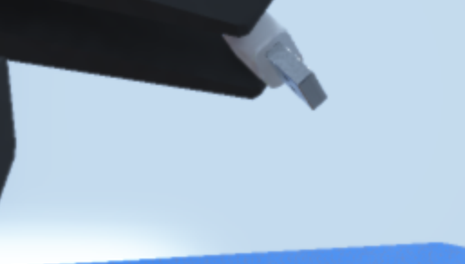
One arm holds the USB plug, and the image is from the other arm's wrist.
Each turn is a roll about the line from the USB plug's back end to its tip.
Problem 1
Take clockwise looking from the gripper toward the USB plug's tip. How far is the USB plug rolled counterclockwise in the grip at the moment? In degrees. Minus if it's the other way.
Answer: -14.5
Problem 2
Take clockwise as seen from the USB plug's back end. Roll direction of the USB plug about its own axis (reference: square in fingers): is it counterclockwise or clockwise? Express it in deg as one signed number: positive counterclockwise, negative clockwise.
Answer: -14.5
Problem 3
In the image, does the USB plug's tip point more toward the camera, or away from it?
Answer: Toward
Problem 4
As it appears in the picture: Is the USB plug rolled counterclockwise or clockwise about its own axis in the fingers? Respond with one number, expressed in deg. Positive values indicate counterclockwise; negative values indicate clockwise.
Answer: 14.5
